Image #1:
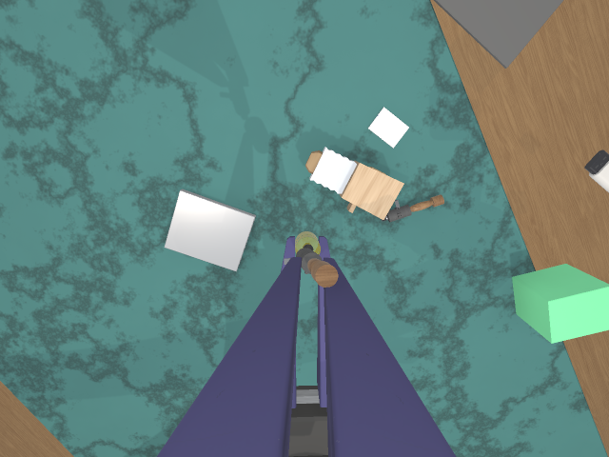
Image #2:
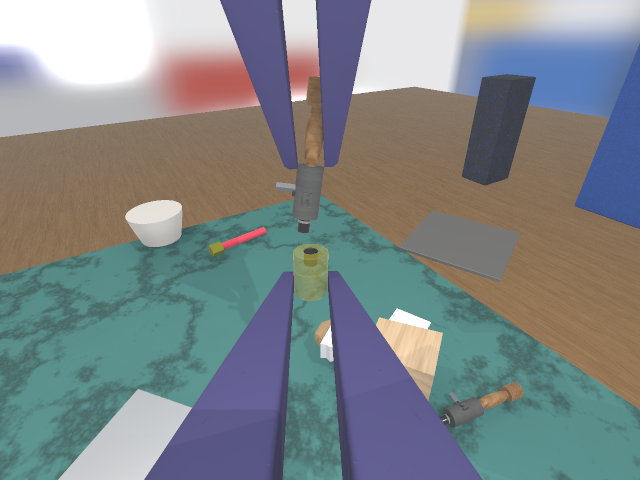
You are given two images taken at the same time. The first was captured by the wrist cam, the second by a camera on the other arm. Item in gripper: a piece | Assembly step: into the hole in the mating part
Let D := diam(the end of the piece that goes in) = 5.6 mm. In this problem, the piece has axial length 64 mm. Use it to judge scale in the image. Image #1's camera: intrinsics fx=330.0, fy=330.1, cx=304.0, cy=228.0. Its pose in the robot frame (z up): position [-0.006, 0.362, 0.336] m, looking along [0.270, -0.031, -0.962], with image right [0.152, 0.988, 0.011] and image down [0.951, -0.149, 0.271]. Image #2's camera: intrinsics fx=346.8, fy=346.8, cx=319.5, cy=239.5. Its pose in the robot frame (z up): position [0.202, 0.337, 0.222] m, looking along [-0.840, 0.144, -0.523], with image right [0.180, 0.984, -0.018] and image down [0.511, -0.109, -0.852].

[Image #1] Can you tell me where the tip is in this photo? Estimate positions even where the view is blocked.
(303, 255)
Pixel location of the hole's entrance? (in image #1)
(307, 249)
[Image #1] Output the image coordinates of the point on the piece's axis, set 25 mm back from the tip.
(310, 262)
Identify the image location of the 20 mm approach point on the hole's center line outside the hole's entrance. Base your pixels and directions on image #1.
(309, 256)
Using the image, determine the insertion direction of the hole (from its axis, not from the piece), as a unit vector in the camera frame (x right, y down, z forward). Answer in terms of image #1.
[-0.04, -0.15, 0.99]
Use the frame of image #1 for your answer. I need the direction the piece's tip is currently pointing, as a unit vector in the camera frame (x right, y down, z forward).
[-0.16, -0.06, 0.99]
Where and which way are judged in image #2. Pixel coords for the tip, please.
(303, 231)
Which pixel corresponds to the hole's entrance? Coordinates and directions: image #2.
(310, 250)
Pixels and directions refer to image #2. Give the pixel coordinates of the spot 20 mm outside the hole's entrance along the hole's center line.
(310, 211)
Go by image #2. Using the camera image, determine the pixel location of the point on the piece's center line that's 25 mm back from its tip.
(309, 176)
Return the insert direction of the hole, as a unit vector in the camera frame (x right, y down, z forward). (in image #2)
[0.00, 0.91, 0.41]
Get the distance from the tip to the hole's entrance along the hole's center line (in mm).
10.9 mm
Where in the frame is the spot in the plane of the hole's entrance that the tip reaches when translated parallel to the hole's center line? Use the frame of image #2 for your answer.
(303, 252)
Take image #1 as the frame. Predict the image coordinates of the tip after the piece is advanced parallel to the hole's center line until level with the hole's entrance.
(302, 251)
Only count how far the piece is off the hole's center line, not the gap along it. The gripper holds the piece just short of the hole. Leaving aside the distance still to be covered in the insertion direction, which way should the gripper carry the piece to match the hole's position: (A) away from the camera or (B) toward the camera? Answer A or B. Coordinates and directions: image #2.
A
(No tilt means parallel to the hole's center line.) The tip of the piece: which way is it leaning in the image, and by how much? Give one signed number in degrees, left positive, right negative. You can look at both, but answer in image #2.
7°
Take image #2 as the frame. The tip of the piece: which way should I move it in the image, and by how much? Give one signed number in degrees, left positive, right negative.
-7°
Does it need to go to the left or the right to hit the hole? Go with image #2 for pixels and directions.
right
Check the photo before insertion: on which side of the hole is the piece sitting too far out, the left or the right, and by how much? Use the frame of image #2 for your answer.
The left, 3.3 mm
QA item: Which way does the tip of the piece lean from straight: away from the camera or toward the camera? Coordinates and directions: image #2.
The tip leans 5° toward the camera.
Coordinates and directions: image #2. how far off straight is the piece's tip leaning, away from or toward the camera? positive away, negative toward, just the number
-5°
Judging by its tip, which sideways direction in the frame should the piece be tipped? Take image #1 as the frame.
Right
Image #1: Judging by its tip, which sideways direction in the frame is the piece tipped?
Left
